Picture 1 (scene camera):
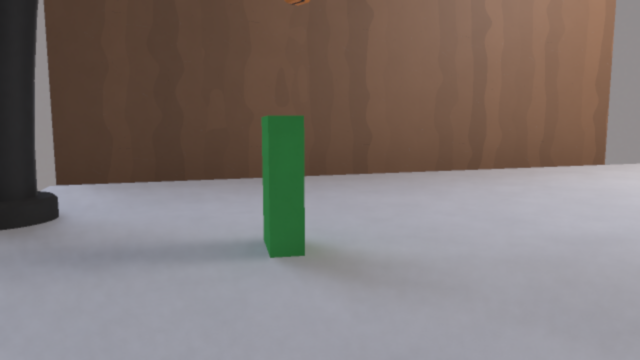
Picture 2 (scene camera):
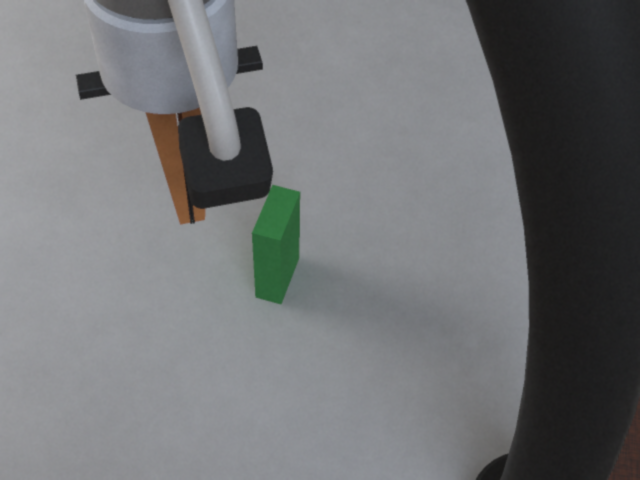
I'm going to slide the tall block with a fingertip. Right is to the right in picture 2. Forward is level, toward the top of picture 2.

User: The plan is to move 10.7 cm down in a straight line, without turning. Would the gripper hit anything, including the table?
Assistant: No.
